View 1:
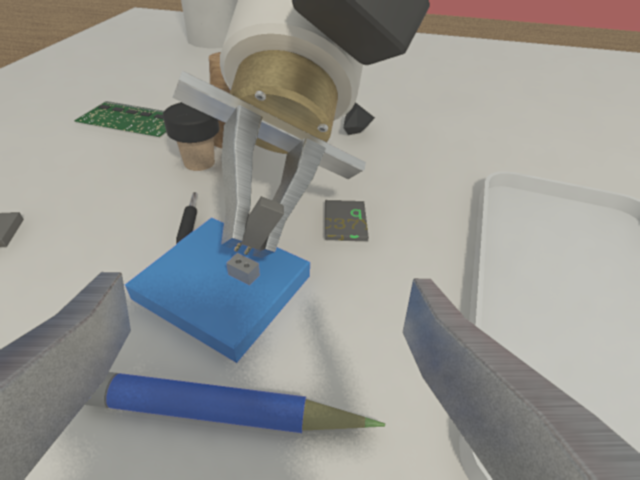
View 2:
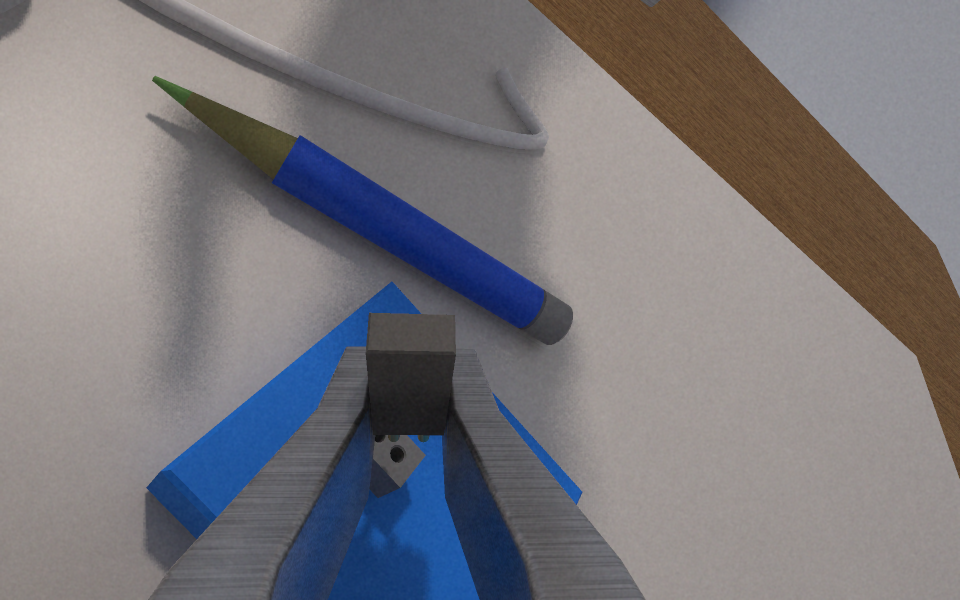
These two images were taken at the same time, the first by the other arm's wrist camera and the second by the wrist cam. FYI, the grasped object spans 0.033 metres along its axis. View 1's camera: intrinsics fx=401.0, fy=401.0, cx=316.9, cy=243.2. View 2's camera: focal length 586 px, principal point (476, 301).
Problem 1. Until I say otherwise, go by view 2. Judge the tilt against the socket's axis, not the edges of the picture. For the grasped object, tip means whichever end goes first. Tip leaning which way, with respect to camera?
Away from the camera.
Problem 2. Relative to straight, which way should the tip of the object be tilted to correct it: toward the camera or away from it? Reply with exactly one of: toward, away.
toward
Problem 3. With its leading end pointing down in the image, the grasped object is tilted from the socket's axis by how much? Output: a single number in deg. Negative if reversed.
20
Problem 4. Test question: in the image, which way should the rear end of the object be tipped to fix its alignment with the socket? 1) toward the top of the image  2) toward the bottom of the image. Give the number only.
2
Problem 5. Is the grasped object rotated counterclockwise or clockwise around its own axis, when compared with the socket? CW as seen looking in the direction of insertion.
Counterclockwise
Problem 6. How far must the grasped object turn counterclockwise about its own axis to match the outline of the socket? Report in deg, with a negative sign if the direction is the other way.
-37
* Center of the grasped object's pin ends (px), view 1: (240, 251)
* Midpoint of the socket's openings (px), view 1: (242, 263)
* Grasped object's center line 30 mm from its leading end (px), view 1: (269, 210)
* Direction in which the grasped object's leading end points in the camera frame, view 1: [-0.52, 0.62, 0.58]
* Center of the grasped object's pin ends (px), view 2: (408, 436)
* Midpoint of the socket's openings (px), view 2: (388, 444)
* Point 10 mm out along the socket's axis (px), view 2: (416, 427)
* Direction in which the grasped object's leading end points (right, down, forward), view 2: [-0.10, 0.58, 0.81]
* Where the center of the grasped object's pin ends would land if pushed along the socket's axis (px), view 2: (389, 447)
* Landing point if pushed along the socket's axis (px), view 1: (242, 262)
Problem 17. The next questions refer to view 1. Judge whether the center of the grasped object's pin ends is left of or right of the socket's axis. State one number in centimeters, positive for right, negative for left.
0.0
